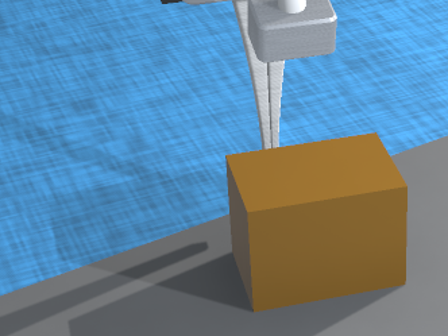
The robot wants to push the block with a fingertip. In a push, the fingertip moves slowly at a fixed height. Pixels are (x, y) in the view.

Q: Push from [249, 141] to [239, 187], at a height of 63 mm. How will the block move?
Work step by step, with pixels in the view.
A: In the view, it goes mostly down.
The center of mass is at [316, 220]. Projected to the push's height, it's at [315, 177].
The push's line passes left of the center of mass.
Pushing down, left of the center of mass, turns it counterclockwise.
Answer: It slides, and turns counterclockwise by about 30° (seen from above).
